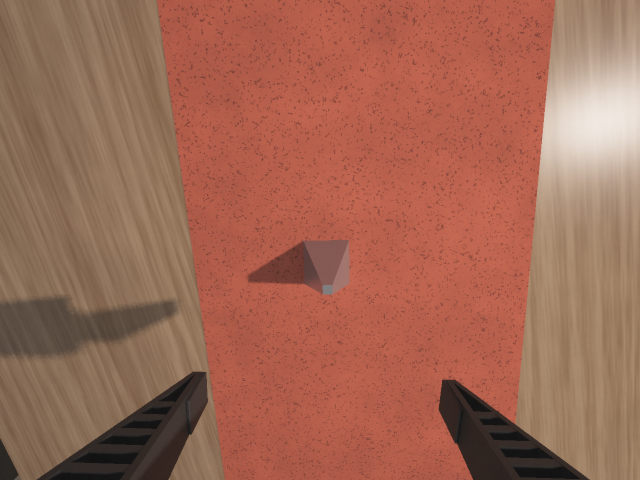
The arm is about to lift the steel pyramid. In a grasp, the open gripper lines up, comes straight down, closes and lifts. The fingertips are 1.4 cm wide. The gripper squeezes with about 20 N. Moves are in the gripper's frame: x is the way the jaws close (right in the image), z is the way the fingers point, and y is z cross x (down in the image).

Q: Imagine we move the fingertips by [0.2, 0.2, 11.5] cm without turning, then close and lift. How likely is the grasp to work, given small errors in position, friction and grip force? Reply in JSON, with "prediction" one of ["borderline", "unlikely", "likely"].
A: {"prediction": "borderline"}

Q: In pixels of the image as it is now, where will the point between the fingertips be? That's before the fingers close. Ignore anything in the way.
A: [326, 290]

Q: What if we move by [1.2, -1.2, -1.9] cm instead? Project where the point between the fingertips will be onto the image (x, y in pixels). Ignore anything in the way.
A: [360, 401]

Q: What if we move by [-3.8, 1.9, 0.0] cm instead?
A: [231, 427]

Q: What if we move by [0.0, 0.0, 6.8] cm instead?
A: [323, 315]

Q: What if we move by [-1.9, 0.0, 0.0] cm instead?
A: [275, 389]

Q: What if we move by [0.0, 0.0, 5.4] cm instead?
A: [323, 326]

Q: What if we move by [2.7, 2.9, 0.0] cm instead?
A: [385, 453]

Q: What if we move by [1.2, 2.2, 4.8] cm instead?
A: [343, 366]

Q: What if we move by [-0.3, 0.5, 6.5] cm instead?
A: [318, 325]
